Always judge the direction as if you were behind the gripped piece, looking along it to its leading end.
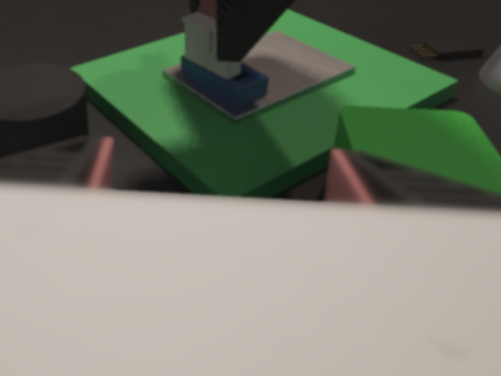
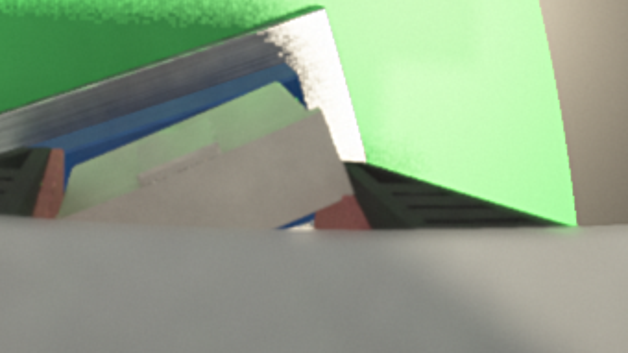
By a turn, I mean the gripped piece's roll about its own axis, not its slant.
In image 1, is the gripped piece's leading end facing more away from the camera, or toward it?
away

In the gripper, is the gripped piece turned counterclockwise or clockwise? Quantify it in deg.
counterclockwise, 26°

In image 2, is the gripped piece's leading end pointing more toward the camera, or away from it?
away

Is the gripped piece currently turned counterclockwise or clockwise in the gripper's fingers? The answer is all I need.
counterclockwise
